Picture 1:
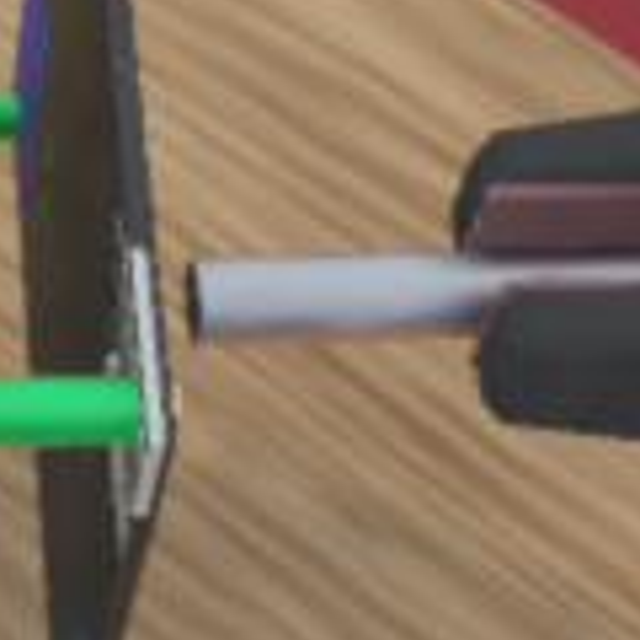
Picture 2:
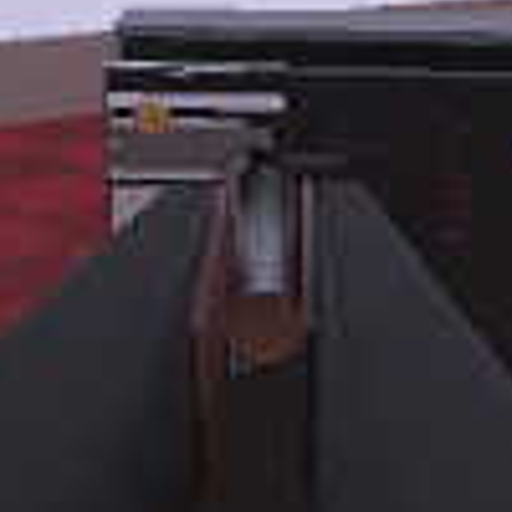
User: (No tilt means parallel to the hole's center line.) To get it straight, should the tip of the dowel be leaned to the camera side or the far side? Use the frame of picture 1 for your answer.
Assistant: Lean it 2° to the far side.
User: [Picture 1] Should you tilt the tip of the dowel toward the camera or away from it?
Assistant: away
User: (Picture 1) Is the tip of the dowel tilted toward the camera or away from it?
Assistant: toward
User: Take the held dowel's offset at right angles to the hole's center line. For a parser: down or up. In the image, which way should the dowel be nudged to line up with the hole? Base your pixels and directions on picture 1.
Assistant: down
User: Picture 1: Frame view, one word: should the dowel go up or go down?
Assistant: down
